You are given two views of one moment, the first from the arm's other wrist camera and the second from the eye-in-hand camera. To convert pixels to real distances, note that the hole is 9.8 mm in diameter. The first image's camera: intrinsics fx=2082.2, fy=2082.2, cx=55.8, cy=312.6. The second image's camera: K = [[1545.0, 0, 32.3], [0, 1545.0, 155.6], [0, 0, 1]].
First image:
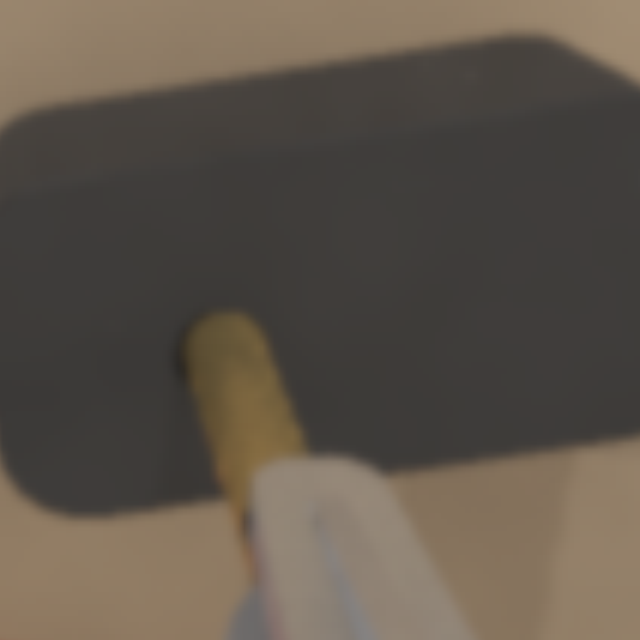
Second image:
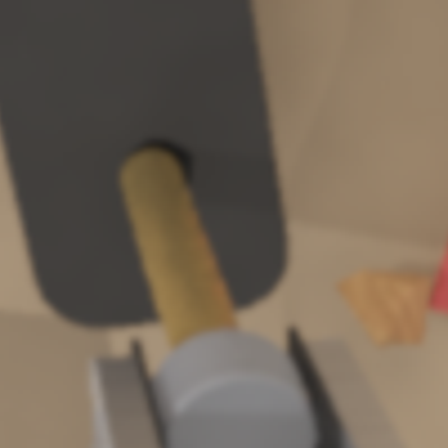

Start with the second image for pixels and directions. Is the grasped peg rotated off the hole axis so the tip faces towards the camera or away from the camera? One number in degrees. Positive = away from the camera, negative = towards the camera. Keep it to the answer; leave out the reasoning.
3

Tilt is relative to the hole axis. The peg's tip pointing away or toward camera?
away

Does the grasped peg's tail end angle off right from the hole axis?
yes

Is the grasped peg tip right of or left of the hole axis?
left

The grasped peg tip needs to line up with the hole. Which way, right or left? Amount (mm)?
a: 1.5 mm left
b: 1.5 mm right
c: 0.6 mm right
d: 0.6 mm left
b
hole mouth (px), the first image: [221, 357]
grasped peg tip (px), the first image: [223, 349]
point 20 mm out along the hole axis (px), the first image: [239, 412]
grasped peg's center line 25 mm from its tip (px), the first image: [258, 451]
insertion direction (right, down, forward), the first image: [-0.02, -0.26, 0.97]
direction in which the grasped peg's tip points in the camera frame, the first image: [-0.07, -0.39, 0.92]
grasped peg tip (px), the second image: [150, 177]
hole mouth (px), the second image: [160, 171]
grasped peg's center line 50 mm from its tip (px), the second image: [207, 346]
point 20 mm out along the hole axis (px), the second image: [161, 236]
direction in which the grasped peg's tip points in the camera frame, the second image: [-0.07, -0.39, 0.92]
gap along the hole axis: 1.9 mm
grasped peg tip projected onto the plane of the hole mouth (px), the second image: [150, 171]
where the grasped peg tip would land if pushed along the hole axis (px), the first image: [221, 344]
